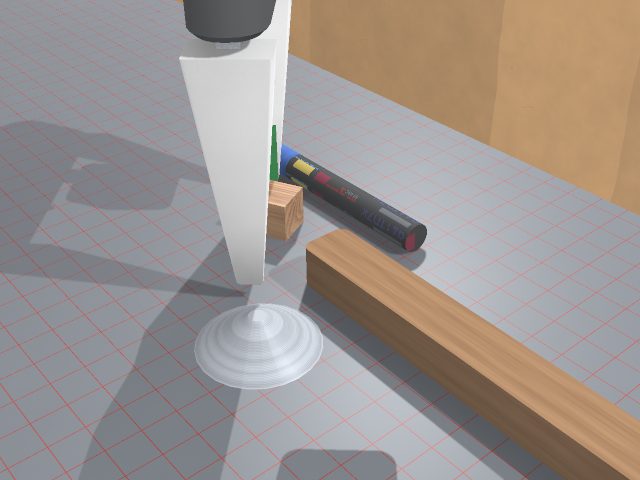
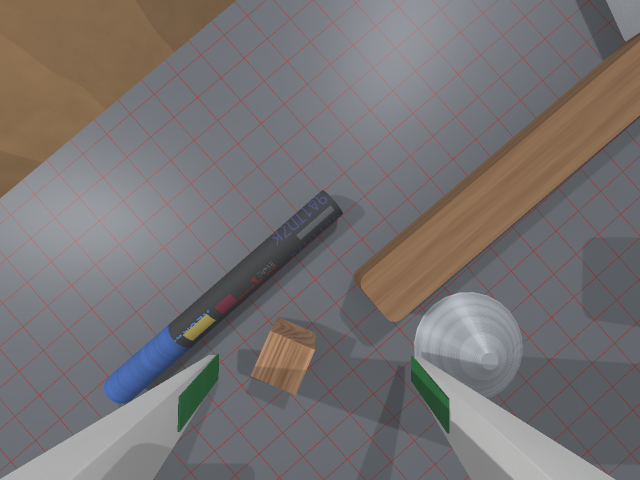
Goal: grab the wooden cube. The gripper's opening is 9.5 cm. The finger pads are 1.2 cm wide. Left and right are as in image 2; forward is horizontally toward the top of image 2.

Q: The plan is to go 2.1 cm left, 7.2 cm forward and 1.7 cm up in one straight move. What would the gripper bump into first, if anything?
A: The marker
